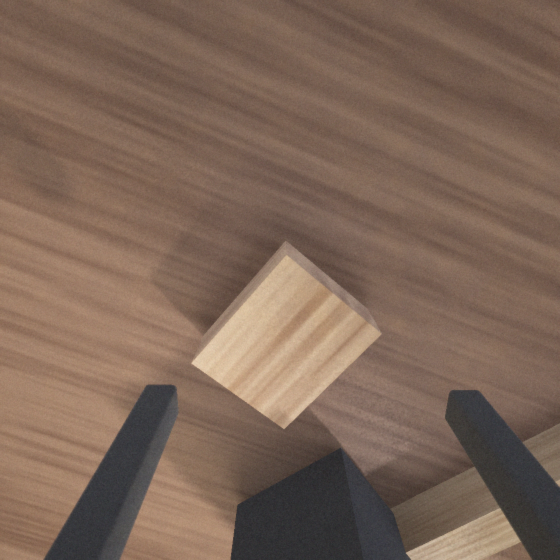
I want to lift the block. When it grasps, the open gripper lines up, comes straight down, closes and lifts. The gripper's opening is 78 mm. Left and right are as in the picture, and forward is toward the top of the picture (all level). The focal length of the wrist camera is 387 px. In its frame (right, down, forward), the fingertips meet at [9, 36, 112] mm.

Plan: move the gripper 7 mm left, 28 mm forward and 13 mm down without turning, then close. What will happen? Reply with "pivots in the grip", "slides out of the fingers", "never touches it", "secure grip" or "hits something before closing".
never touches it

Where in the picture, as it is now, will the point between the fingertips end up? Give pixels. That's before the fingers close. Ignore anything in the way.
[286, 295]
